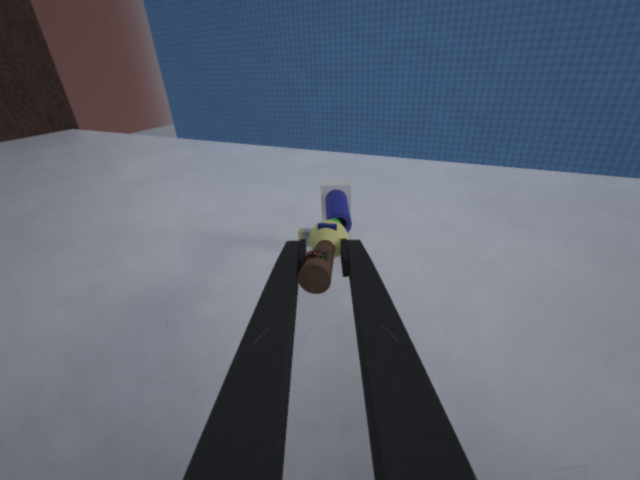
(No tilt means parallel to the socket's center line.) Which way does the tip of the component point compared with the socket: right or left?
Right
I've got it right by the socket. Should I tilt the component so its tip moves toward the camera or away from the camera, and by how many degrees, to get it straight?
Tip toward the camera, 3°
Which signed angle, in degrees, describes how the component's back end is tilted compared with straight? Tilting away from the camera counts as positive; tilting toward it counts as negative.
-3°
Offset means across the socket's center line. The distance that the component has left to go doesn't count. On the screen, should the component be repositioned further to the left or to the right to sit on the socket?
It should be repositioned further to the right.
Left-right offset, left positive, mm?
2 mm
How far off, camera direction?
1 mm too close to the camera.
